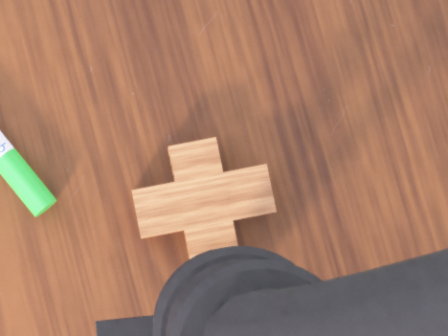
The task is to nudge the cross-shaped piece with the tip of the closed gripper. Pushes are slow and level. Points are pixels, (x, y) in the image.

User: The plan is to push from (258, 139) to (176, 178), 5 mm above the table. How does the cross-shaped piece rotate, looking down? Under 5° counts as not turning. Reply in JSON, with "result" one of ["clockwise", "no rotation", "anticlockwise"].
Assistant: {"result": "anticlockwise"}
